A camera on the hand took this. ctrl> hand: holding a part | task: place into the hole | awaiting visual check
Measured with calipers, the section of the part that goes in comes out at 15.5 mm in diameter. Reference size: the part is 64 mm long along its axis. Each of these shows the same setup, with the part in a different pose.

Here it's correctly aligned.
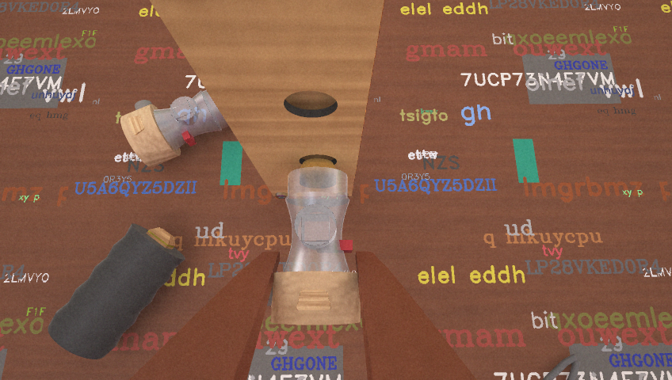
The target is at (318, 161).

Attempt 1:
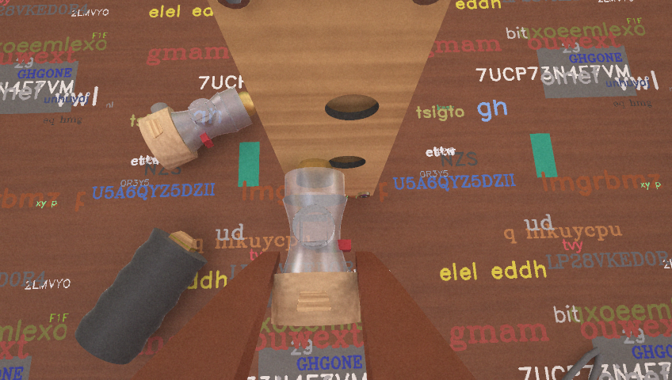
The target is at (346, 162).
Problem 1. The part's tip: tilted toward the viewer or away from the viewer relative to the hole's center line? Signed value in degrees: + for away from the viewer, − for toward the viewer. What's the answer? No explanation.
0.0

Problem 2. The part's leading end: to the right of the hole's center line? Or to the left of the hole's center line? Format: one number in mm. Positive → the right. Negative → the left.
-13.7

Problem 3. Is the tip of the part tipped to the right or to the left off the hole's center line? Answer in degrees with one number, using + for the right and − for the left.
0.0

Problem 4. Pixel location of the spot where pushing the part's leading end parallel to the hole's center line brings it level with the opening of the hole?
(314, 163)

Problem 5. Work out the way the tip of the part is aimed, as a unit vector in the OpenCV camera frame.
[-0.02, -0.97, 0.24]

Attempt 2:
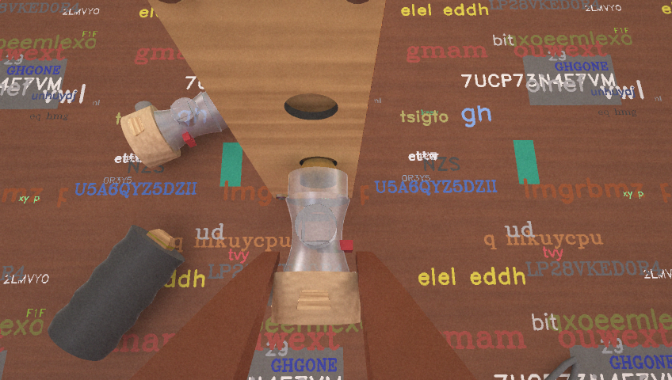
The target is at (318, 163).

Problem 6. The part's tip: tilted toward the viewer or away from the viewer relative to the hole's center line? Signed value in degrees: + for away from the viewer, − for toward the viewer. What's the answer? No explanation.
0.0

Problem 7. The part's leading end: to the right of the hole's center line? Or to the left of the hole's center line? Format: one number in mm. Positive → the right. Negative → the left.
0.0

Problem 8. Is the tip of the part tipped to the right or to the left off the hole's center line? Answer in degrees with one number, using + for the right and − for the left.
0.1

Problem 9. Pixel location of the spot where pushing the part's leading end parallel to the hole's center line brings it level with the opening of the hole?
(318, 163)

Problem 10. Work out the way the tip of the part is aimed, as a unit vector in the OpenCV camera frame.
[0.00, -0.97, 0.26]

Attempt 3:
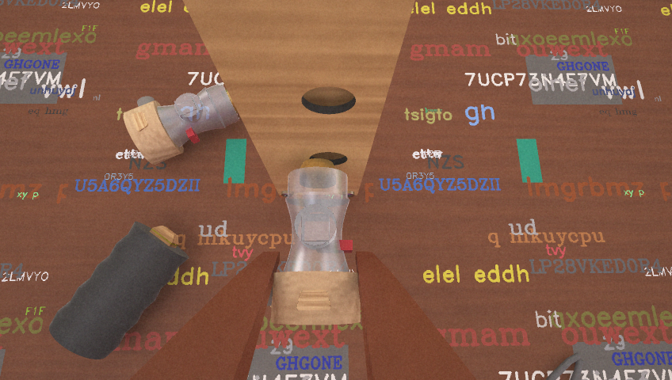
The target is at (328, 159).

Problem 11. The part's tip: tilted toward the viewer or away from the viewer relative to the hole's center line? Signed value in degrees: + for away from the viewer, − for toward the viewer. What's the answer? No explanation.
0.0

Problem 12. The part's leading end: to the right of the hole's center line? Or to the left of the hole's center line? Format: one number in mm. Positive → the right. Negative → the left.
-4.4

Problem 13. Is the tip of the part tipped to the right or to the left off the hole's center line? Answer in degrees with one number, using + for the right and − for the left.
0.0

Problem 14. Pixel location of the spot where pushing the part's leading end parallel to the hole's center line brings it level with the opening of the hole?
(318, 160)

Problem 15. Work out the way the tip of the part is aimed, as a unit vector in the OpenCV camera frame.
[0.00, -0.97, 0.26]

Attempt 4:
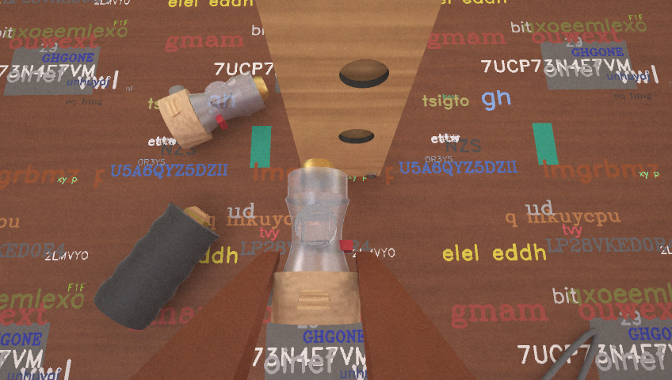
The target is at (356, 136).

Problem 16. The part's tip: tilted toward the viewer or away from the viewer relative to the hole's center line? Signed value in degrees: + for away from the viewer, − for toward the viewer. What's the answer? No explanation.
0.0

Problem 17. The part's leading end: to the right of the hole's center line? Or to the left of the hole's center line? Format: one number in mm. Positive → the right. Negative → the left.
-16.9

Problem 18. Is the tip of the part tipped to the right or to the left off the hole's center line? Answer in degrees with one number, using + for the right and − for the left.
0.0

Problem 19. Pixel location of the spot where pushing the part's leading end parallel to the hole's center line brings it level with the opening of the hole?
(318, 131)

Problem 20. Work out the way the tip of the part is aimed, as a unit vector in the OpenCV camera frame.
[0.00, -0.97, 0.26]

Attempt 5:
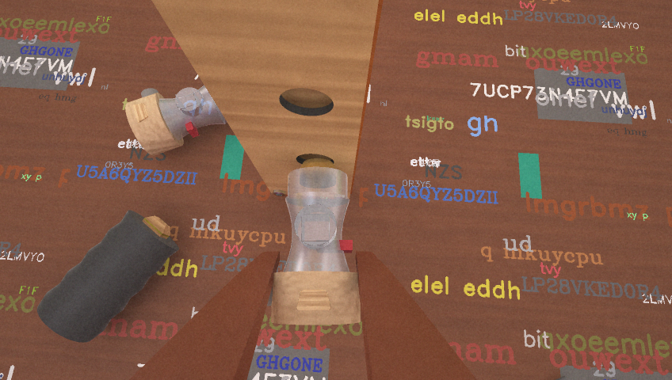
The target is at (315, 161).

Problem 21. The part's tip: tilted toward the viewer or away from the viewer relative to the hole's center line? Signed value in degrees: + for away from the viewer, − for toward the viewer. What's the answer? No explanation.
0.0

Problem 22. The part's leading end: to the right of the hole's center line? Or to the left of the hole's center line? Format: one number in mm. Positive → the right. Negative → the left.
1.3

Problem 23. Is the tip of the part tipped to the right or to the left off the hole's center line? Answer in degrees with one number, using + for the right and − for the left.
-4.3

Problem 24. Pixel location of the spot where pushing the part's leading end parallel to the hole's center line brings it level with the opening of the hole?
(318, 162)

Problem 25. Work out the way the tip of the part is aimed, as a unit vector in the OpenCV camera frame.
[0.00, -0.97, 0.26]
